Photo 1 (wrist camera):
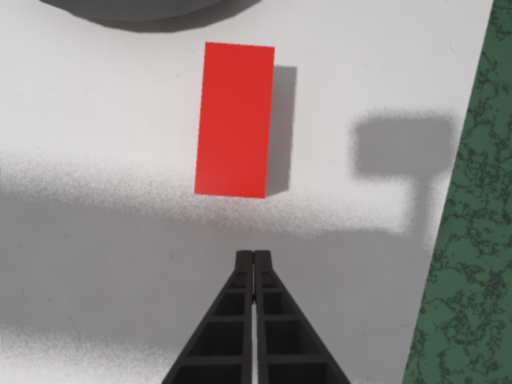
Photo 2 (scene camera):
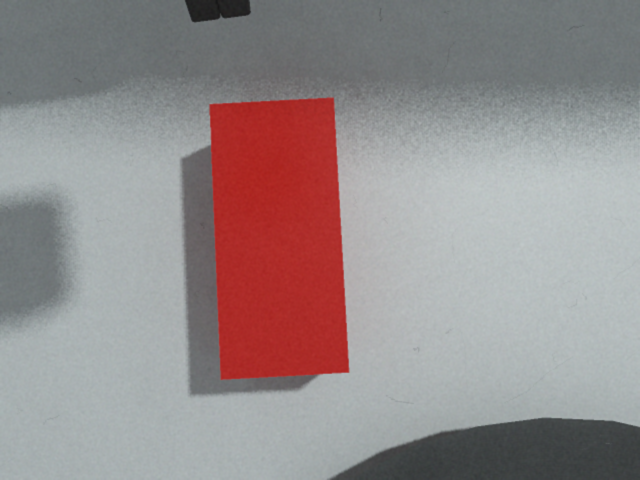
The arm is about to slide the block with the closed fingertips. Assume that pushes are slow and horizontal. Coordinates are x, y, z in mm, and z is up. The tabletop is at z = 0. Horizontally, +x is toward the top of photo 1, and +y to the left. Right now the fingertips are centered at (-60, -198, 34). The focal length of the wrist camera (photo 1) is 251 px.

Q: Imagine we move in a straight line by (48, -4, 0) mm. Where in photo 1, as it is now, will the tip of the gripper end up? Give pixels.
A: (260, 175)

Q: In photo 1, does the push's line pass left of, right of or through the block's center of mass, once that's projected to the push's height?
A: Right of it

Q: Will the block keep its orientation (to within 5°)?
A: No

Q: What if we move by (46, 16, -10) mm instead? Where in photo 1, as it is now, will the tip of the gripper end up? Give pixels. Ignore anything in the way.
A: (228, 180)
